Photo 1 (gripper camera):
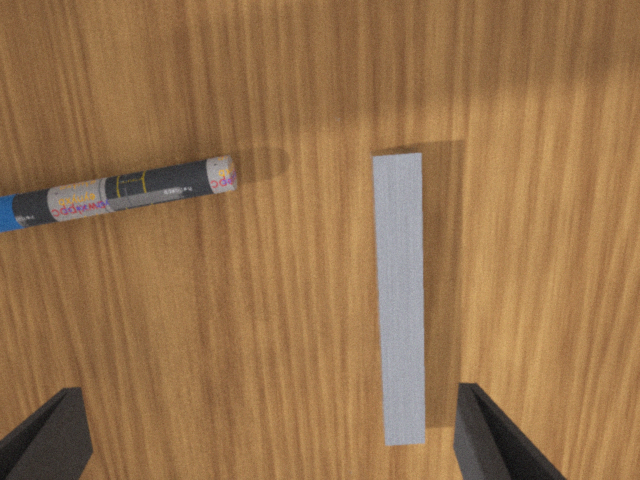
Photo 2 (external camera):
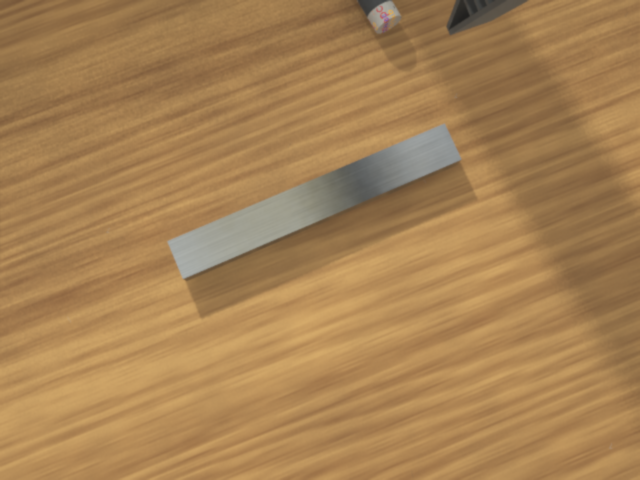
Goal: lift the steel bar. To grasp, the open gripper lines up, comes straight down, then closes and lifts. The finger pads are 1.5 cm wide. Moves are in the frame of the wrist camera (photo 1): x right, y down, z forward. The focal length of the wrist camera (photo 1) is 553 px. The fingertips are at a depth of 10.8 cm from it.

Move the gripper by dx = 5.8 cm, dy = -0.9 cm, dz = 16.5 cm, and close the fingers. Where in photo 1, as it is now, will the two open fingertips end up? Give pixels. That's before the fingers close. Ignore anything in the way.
(346, 292) and (491, 290)

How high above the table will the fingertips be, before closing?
0.7 cm

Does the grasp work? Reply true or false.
true

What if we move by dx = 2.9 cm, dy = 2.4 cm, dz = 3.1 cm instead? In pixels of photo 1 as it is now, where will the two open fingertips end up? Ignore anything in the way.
(253, 473) and (540, 470)

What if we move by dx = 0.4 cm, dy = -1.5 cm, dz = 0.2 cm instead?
(111, 343) and (474, 338)

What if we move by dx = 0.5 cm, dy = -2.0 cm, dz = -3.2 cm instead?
(28, 348) and (550, 342)

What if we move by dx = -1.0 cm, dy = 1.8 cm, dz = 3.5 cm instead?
(105, 444) and (382, 440)
